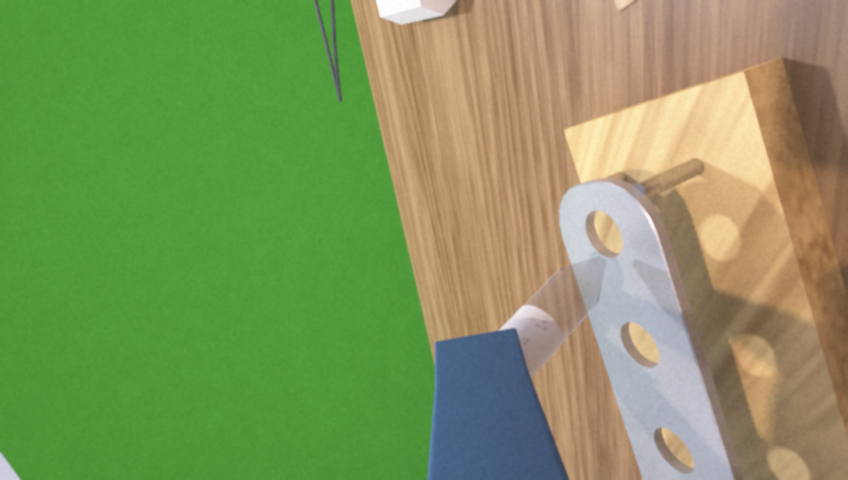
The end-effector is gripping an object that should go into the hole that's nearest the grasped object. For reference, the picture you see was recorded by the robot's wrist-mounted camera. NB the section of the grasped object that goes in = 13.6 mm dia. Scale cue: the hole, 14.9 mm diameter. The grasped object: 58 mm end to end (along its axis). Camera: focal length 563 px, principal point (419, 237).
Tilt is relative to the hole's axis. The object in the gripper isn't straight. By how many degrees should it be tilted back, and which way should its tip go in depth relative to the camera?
5°, tip toward the camera
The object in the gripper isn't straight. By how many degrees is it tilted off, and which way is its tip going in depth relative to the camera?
5°, tip away from the camera
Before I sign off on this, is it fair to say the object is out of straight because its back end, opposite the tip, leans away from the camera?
No
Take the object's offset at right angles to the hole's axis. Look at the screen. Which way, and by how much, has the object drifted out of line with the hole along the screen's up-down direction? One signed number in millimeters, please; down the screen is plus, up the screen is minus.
+6.6 mm
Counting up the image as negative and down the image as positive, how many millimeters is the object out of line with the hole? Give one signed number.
+6.6 mm
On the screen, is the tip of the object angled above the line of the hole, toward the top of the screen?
Yes
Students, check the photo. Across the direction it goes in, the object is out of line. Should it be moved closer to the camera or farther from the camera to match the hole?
Farther
